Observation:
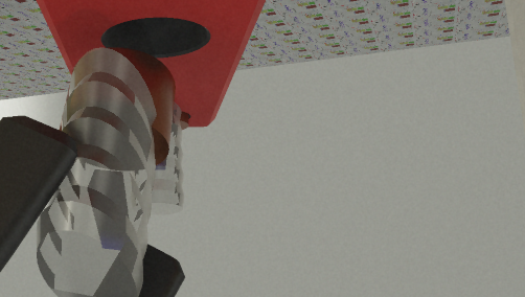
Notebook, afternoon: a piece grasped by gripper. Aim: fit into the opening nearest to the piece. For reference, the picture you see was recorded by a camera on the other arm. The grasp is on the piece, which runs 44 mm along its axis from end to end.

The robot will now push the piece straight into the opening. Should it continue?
No. Swing the piece's rear end 7 degrees right and 19 degrees away from the camera, pivoting on its tip. Shift the piece 6.9 mm right. Then push it straight in.

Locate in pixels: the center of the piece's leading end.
[124, 79]

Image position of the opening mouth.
[155, 39]

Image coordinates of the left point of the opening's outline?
[104, 40]

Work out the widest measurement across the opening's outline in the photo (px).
104 px

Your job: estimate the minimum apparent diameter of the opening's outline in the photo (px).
38 px

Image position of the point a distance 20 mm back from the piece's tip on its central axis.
[110, 161]

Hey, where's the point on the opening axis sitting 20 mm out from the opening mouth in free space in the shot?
[157, 129]

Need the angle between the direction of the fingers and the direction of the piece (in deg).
26 degrees

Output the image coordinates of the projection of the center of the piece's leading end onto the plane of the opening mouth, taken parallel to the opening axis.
[123, 40]

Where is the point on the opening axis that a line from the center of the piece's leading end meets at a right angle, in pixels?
[156, 78]
